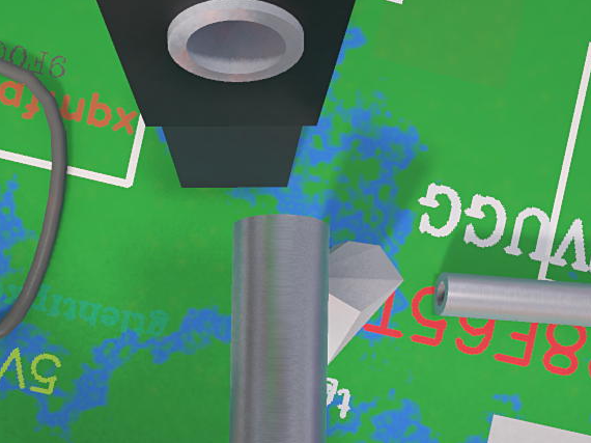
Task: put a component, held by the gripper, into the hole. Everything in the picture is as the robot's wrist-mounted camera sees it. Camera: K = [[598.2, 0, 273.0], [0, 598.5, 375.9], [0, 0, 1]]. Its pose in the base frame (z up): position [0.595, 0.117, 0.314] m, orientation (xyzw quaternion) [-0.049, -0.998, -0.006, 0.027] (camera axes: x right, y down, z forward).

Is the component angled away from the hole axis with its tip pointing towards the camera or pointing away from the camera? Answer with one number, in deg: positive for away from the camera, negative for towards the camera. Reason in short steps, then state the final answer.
If it were straight, the component would be seen about 77° from end-on
It's seen about 76° from end-on
Its rear end leans 77 - 76 = 1° towards the camera, so its tip points away from the camera
Final answer: 1
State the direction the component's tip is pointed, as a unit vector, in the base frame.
[-0.12, -0.99, -0.02]
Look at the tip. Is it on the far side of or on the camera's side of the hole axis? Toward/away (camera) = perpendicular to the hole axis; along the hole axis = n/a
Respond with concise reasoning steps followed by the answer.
Tip at x=281, y=227, hole at x=236, y=49
Gap along the axis ≈ 34.7 mm
Pushed straight in, it lands at x=276, y=53
Its miss has a component of 4.6 px away from the camera
Scale that way ≈ 2.69 px/mm
Offset = 4.6 / 2.69 = 1.7 mm
Final answer: Far side
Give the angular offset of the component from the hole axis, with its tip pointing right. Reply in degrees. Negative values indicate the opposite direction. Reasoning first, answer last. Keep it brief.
Tip at x=281, y=227
30 mm back along its center line: x=278, y=377
If it were straight, that would be at x=285, y=377
The difference has a component of 6.4 px left
At about 5.0 px/mm, that's 6.4 / 5.0 = 1.3 mm
Its rear end leans asin(1.3 / 30) = 2° that way, so its tip points right
Final answer: 2
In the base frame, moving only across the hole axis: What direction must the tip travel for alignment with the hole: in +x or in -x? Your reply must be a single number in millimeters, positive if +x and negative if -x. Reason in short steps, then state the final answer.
Move right ≈ -8.0 mm, along [-1.00, 0.07, 0.04]
Move away from the camera ≈ -1.7 mm, along [-0.04, 0.00, -1.00]
x: -8.0 × -1.0 + -1.7 × -0.04 = 8.1 mm
Final answer: 8.1
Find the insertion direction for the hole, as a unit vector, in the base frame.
[-0.07, -1.00, 0.00]
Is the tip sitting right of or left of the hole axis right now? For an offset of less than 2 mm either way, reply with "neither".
Right
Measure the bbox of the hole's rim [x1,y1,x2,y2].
[186, 20, 286, 73]
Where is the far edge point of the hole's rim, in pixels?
x=238, y=73
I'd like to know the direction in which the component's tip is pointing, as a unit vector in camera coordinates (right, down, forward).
[0.02, -1.00, 0.01]
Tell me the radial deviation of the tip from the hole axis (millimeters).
8.2 mm
